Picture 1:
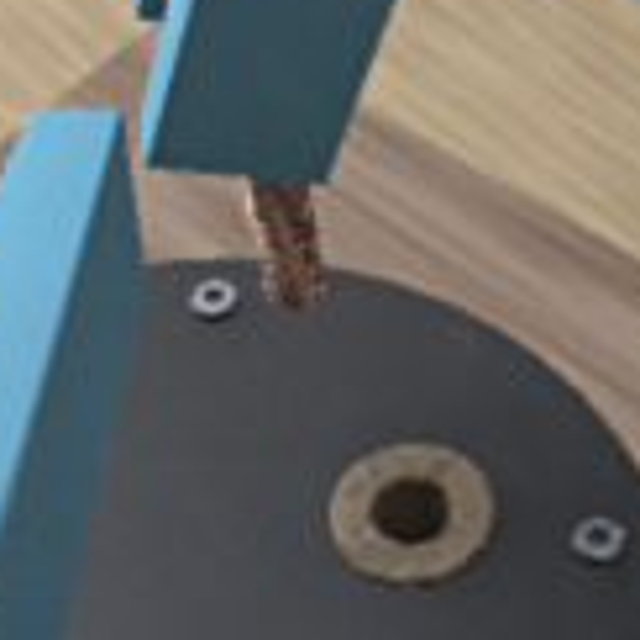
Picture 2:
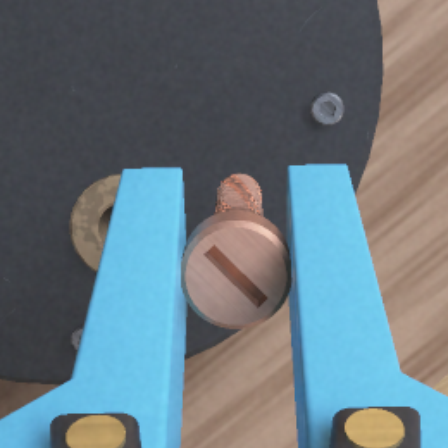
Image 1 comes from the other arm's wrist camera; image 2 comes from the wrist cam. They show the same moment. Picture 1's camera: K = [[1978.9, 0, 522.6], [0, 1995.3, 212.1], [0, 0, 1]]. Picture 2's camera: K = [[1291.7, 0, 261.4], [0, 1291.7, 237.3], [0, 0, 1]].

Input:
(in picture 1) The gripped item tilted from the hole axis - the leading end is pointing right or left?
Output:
Right
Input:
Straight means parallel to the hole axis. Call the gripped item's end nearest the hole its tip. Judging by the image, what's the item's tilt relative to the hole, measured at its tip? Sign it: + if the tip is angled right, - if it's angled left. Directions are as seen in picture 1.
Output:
3°
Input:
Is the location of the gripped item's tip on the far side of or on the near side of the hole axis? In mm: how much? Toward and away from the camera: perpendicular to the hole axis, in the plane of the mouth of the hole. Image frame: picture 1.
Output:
16.6 mm to the far side
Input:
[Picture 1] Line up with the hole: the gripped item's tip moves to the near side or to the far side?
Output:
Near side
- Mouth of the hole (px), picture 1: (412, 509)
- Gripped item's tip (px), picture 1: (296, 288)
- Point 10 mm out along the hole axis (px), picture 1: (408, 448)
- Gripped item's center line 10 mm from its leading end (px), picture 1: (282, 218)
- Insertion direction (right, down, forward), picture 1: [-0.01, 0.67, 0.74]
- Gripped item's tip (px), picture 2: (239, 194)
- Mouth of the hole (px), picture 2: (124, 229)
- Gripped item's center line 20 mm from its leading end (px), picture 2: (238, 228)
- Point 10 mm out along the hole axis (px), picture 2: (117, 248)
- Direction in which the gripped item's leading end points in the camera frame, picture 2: [-0.01, -0.23, 0.97]
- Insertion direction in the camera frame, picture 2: [-0.02, -0.27, 0.96]
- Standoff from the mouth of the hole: 14.7 mm
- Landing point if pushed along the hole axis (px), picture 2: (239, 170)
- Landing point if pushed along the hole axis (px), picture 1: (307, 382)
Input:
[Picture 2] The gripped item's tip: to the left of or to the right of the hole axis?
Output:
Right
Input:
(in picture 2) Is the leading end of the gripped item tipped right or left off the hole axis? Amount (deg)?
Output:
0°
